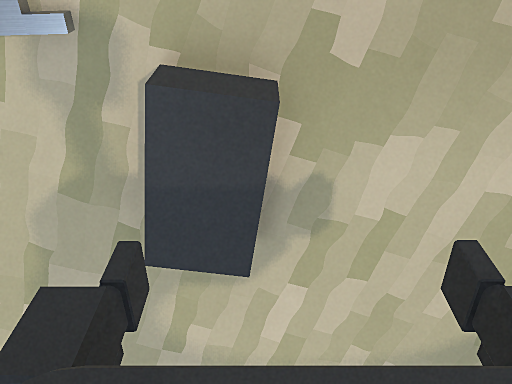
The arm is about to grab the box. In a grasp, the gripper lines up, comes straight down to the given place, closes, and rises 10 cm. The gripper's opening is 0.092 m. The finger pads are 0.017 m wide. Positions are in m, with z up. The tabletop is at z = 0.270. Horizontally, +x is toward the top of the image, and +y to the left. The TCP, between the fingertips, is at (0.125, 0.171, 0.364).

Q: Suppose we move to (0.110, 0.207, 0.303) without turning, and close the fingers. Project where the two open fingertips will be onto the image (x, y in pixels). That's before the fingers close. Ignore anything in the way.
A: (100, 200) and (304, 199)

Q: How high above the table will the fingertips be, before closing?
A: 0.033 m

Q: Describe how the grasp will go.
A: The fingers miss it, and close on air.

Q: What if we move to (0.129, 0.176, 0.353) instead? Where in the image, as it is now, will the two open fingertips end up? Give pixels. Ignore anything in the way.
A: (136, 233) and (418, 232)

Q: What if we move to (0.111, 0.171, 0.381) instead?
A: (139, 342) and (456, 342)

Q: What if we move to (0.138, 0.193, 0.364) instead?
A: (65, 232) and (380, 231)

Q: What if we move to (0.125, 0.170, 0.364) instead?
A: (149, 265) and (449, 265)

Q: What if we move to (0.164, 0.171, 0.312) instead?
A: (165, 89) and (417, 87)

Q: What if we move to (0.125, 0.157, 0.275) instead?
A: (215, 143) and (406, 142)

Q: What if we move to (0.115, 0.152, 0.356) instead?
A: (210, 273) and (485, 272)

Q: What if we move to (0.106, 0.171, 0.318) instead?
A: (175, 227) and (393, 226)
